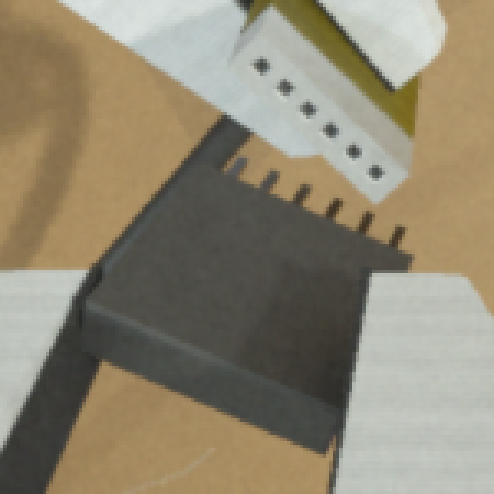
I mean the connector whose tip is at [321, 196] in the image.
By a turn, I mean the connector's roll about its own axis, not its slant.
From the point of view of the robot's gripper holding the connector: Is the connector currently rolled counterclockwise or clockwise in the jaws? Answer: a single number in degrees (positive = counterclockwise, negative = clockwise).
-22

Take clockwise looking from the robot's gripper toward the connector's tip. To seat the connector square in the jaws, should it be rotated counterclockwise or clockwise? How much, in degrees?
22° counterclockwise

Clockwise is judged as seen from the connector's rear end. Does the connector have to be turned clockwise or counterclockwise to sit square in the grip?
Counterclockwise

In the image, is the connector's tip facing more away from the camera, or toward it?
Away
